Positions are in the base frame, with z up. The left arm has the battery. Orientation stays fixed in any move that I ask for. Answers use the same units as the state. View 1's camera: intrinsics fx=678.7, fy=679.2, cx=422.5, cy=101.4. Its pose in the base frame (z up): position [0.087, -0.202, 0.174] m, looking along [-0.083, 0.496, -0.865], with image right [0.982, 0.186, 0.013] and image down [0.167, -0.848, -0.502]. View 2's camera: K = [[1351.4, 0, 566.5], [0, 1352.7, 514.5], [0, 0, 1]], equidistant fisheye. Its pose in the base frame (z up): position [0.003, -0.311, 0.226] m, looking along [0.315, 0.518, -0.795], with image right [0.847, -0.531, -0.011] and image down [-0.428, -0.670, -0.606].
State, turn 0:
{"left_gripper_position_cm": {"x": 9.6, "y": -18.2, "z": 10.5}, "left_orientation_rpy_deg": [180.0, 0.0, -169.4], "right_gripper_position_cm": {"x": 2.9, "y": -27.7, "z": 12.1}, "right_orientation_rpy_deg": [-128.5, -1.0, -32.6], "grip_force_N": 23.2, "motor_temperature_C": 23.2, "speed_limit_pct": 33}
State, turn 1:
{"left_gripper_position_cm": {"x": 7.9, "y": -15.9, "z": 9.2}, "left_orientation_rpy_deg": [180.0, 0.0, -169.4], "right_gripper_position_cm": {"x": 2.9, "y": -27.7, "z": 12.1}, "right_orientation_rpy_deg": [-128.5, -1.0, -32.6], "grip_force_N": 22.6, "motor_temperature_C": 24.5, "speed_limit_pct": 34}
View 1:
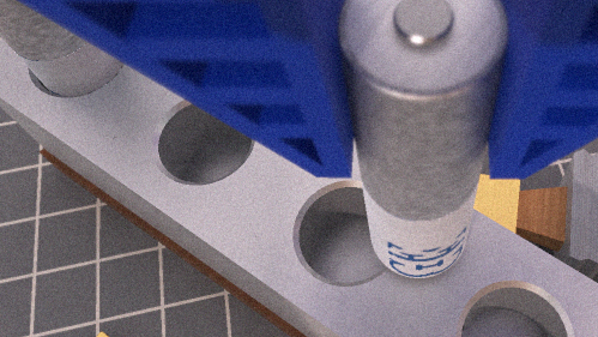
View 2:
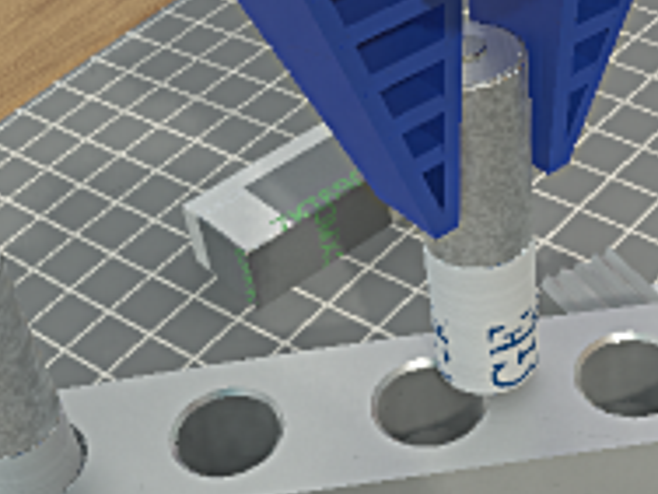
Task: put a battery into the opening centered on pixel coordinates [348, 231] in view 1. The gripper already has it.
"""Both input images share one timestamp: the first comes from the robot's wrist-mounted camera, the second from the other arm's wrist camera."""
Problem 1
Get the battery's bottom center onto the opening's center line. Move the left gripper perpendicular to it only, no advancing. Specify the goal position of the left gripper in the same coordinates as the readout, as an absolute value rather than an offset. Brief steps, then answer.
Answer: Now at {"x": 7.9, "y": -15.9, "z": 9.2}
Move by {"x": -1.3, "y": -0.2, "z": 0.0}
x: 7.9 - 1.3 = 6.6
y: -15.9 - 0.2 = -16.1
z: 9.2 + 0.0 = 9.2
Answer: {"x": 6.6, "y": -16.1, "z": 9.2}
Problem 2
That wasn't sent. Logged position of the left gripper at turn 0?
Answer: {"x": 9.6, "y": -18.2, "z": 10.5}
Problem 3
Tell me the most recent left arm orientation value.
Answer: [180.0, 0.0, -169.4]
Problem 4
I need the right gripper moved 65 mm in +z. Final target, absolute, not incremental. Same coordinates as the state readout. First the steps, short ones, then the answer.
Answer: Now at {"x": 2.9, "y": -27.7, "z": 12.1}
Move by {"x": 0.0, "y": 0.0, "z": 6.5}
x: 2.9 + 0.0 = 2.9
y: -27.7 + 0.0 = -27.7
z: 12.1 + 6.5 = 18.6
Answer: {"x": 2.9, "y": -27.7, "z": 18.6}
